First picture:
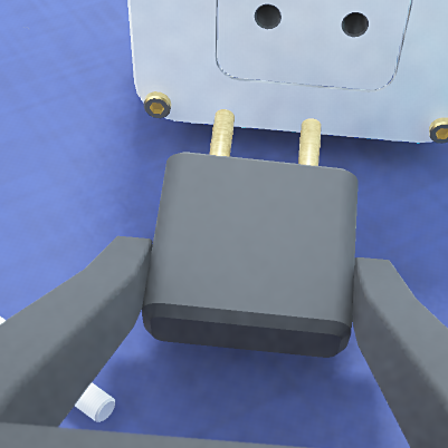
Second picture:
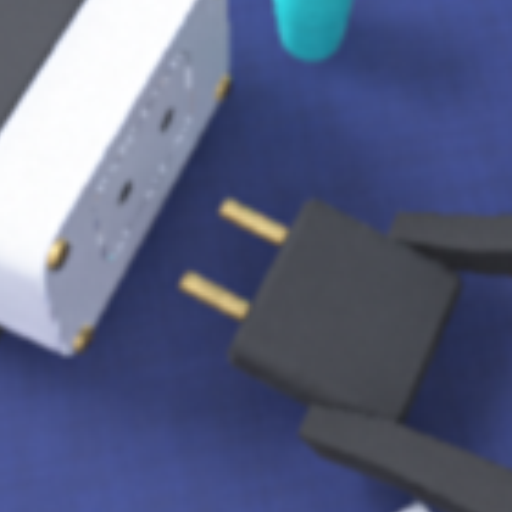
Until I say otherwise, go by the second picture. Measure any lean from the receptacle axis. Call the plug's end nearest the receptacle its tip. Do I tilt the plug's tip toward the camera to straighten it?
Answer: No.

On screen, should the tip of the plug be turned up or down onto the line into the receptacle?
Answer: down

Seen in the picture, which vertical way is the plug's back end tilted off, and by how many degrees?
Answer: Down, 4°

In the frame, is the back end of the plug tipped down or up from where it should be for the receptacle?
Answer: down

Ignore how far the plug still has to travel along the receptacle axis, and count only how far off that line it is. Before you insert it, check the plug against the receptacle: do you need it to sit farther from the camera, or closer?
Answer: Closer

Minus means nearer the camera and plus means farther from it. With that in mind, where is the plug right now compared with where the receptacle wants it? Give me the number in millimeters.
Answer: +9.8 mm

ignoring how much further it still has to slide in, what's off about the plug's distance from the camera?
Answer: it's too far

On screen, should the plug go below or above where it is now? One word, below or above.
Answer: above

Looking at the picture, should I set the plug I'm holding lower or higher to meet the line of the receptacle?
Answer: higher

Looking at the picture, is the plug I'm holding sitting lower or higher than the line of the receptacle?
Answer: lower
